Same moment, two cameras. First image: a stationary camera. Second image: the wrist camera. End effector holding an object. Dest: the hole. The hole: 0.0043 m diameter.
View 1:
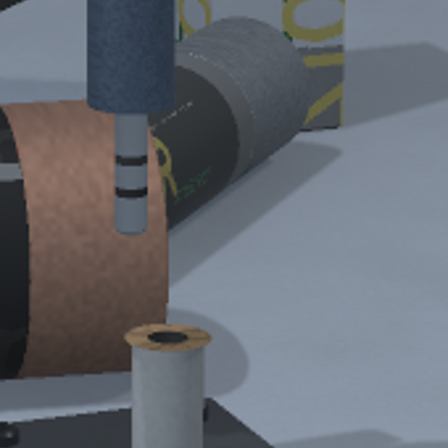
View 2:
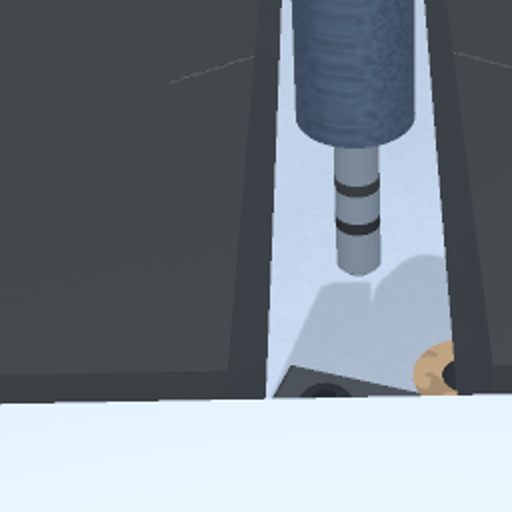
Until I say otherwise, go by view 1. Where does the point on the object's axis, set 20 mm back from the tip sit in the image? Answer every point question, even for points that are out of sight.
(131, 47)
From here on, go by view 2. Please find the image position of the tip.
(359, 266)
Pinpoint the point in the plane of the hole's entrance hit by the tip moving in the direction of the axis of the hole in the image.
(361, 357)
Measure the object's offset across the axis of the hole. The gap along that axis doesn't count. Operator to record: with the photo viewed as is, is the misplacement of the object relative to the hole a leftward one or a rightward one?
Leftward
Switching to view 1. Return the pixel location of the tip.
(130, 232)
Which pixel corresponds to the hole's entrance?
(168, 337)
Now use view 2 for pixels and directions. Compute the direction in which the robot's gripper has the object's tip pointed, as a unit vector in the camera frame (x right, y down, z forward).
[0.02, 0.92, 0.39]
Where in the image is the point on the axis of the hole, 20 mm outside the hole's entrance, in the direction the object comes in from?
(469, 163)
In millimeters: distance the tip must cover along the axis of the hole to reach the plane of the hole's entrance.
8.9 mm
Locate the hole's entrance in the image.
(468, 375)
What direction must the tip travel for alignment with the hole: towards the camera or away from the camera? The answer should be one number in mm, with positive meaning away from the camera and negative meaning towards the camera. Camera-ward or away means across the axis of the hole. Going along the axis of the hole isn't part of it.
-2.1
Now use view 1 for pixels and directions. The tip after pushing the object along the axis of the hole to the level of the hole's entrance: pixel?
(130, 313)
